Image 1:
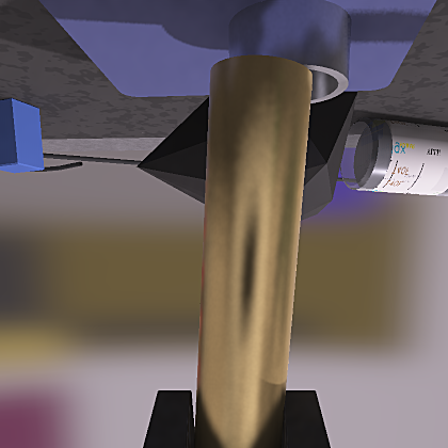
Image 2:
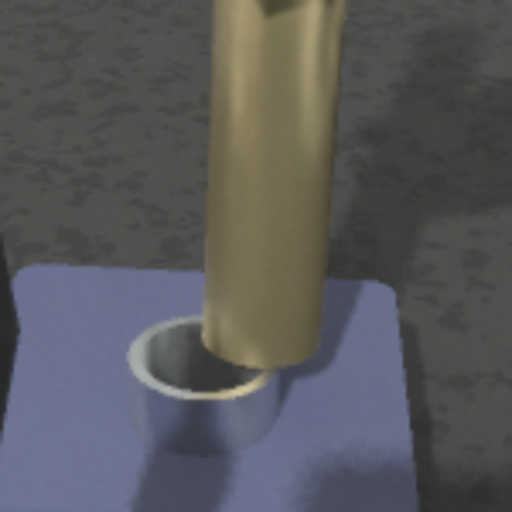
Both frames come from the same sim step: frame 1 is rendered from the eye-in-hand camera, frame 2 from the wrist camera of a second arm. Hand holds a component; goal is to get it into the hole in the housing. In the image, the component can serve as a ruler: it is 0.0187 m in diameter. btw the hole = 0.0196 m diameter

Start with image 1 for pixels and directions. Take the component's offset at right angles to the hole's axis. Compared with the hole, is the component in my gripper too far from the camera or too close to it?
It's too close to the camera.
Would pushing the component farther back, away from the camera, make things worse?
No
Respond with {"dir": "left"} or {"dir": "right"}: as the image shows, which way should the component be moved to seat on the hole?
{"dir": "right"}
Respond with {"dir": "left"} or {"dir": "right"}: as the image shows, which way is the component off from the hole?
{"dir": "left"}
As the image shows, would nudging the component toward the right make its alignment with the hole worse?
No
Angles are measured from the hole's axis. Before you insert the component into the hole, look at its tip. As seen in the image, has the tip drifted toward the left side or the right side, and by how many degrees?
The right side, 3 degrees
